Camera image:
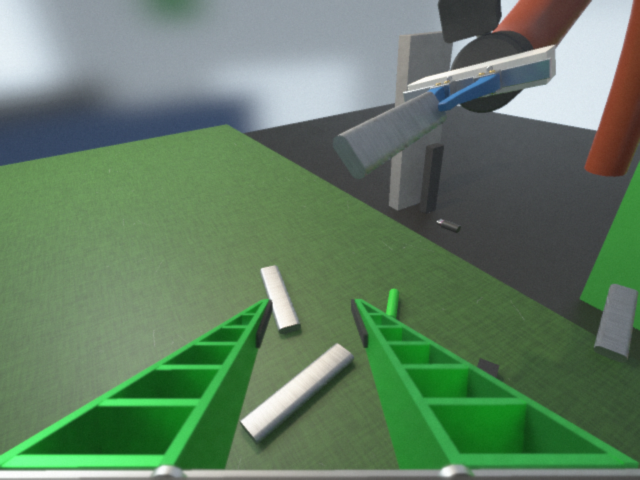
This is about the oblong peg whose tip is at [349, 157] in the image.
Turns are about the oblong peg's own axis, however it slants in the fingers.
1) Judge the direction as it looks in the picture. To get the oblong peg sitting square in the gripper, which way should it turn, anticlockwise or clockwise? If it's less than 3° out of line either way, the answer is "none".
clockwise
